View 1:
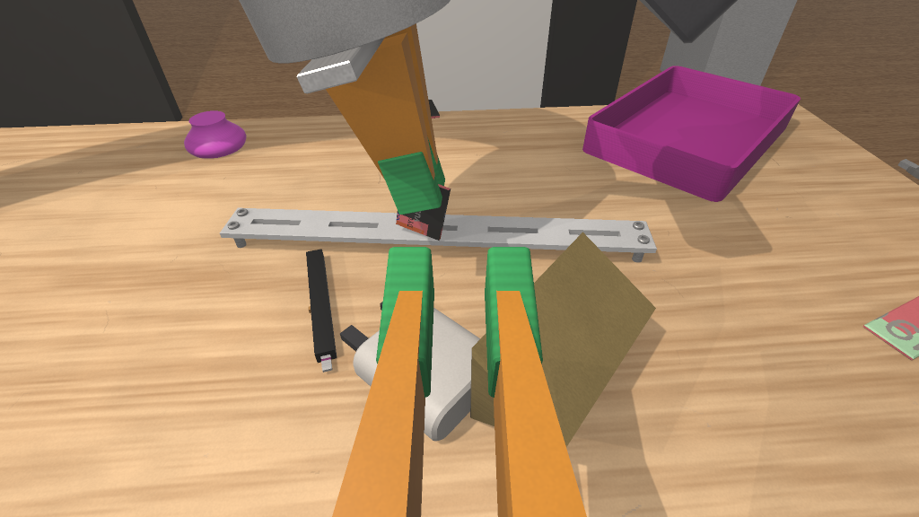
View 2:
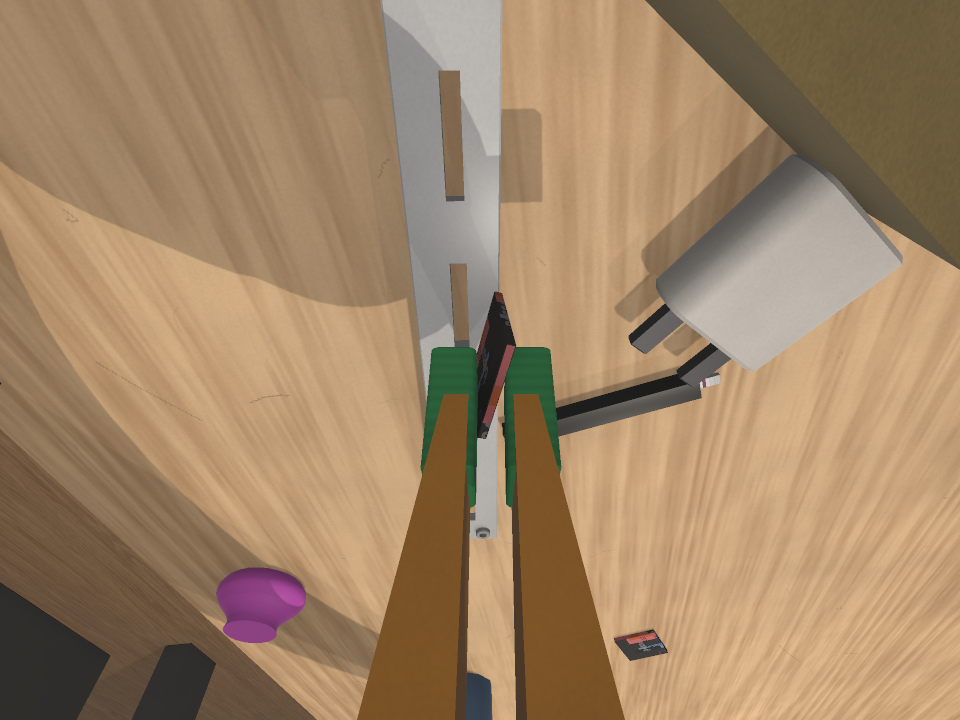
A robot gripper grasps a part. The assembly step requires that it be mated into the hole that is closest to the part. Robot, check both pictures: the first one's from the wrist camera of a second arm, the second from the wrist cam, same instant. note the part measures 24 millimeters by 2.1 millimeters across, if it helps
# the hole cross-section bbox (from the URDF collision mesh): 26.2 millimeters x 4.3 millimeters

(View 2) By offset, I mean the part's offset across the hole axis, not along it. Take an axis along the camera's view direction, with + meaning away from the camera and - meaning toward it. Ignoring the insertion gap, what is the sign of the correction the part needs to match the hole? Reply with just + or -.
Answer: -
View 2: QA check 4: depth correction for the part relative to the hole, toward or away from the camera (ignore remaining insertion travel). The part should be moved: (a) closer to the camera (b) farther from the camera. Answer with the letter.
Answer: a
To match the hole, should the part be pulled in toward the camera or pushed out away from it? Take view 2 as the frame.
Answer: Pulled in
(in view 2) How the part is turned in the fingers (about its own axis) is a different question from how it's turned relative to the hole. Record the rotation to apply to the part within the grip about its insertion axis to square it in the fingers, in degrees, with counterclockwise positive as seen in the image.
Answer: +15°
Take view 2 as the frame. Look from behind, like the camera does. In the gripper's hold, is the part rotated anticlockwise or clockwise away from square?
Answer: It's rotated clockwise by 15 degrees.
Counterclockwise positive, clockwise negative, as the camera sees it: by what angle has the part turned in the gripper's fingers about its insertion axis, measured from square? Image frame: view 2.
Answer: -15°
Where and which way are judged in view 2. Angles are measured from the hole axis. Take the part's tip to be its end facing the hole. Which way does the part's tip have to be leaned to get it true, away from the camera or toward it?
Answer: Toward
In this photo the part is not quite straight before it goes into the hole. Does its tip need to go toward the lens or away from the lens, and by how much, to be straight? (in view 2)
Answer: Toward the lens, 11°
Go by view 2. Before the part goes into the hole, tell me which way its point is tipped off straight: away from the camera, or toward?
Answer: Away
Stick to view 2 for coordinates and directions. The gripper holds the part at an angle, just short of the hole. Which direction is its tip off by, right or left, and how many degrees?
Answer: Left, 2 degrees
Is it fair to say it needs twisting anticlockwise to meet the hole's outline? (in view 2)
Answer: Yes
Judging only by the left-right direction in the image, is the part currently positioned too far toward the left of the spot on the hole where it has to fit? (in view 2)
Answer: No
